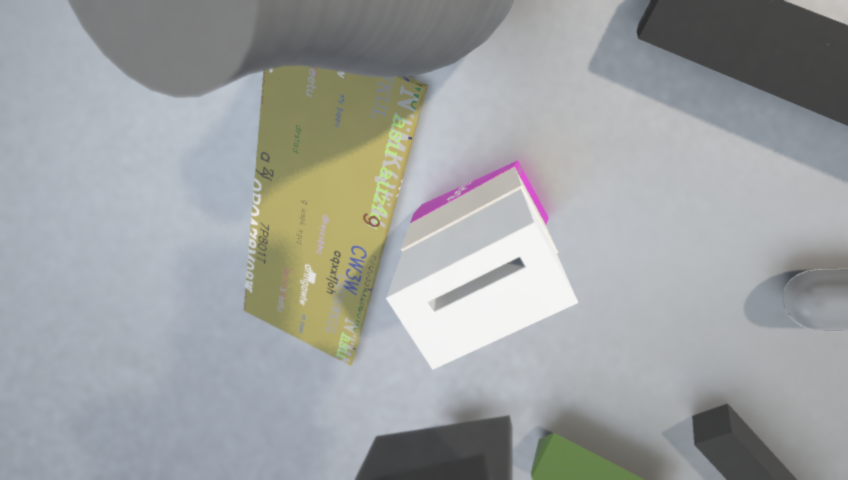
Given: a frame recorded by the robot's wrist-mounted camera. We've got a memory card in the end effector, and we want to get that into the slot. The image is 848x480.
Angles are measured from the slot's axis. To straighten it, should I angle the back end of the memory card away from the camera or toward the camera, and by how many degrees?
Away from the camera, 10 degrees
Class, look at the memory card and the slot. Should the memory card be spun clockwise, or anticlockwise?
anticlockwise
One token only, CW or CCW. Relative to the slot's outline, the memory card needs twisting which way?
CCW
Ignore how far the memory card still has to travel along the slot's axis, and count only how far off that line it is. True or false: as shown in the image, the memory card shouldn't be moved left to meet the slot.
True
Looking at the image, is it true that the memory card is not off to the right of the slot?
Yes
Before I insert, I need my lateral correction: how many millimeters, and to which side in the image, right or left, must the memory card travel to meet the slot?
5.7 mm, right
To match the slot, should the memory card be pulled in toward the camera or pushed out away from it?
Pulled in
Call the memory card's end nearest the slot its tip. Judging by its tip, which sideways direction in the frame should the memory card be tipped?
Left
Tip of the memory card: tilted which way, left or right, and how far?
5° to the right
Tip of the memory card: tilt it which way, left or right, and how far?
5° to the left
